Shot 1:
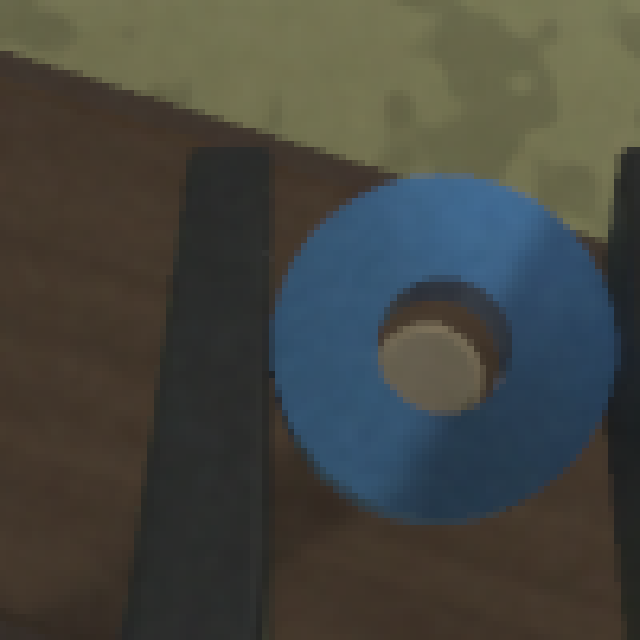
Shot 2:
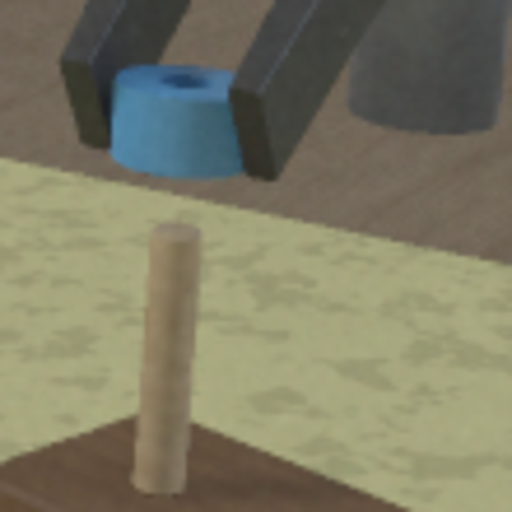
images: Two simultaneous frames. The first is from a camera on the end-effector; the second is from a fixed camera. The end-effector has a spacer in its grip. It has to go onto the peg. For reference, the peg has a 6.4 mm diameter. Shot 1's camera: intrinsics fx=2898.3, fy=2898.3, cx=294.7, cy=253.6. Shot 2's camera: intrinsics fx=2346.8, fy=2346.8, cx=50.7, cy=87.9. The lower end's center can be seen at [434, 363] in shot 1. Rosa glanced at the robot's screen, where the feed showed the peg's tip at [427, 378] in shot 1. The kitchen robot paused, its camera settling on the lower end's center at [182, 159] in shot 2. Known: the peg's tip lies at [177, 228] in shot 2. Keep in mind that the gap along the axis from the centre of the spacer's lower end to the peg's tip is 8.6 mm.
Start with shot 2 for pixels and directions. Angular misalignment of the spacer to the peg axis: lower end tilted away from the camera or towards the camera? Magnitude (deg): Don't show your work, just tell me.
0°
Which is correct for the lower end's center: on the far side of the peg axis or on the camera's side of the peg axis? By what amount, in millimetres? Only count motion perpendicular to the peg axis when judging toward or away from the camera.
0.0 mm
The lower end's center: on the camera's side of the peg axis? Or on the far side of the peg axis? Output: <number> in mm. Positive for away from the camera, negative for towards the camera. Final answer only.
0.0
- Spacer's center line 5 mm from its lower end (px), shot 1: [439, 354]
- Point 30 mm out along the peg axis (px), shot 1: [456, 317]
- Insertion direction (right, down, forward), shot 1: [0.00, 0.14, 0.99]
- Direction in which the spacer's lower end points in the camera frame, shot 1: [0.00, 0.13, 0.99]
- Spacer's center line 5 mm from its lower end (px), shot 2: [185, 119]
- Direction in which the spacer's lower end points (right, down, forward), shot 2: [-0.06, 0.97, 0.24]
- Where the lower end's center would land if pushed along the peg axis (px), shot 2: [177, 228]
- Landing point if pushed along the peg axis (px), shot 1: [427, 378]
